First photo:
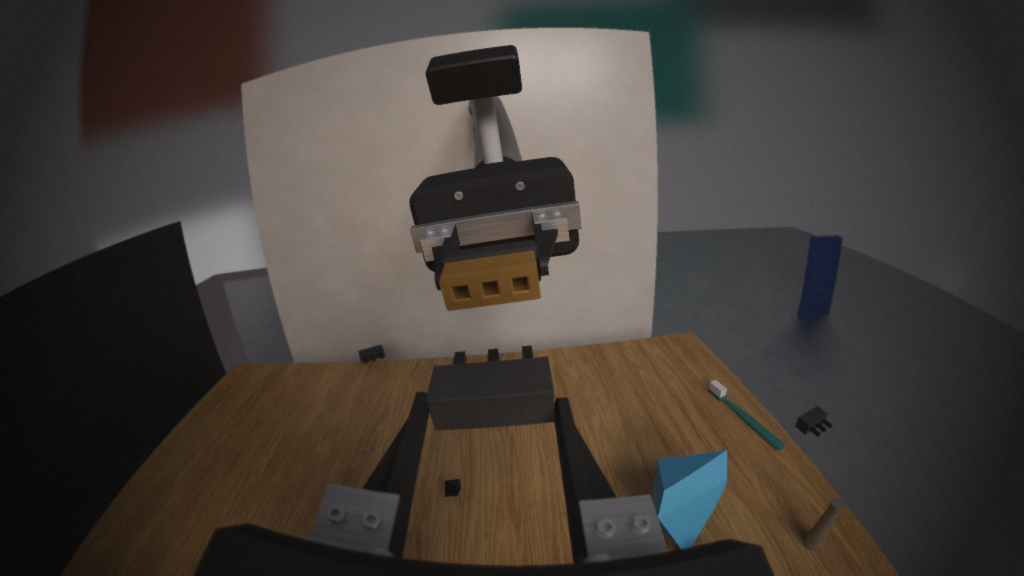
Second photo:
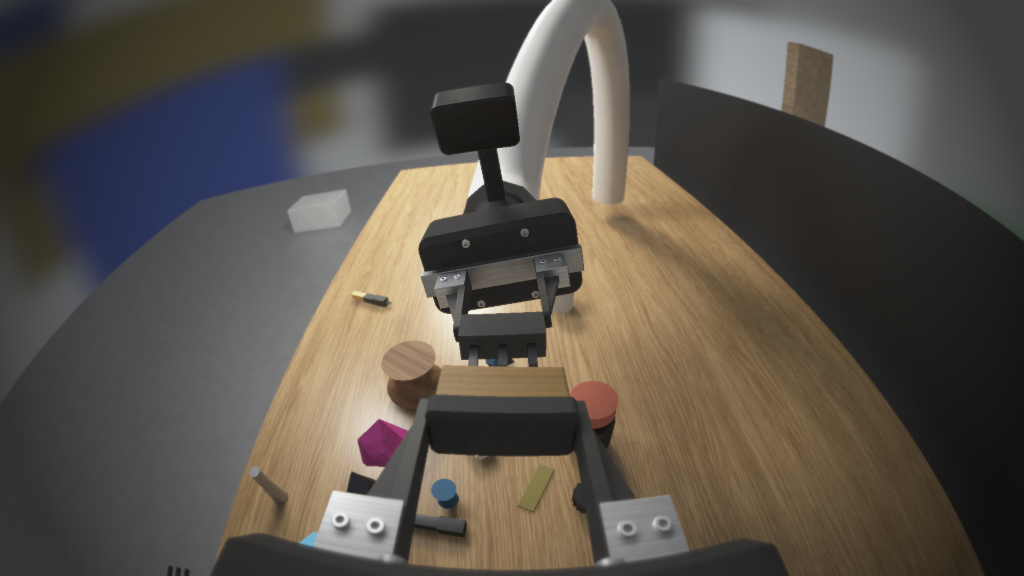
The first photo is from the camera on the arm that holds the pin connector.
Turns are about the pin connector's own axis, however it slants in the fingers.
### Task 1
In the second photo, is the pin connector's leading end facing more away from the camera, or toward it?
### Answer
toward

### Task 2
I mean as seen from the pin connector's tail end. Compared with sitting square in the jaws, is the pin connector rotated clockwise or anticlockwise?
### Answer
anticlockwise
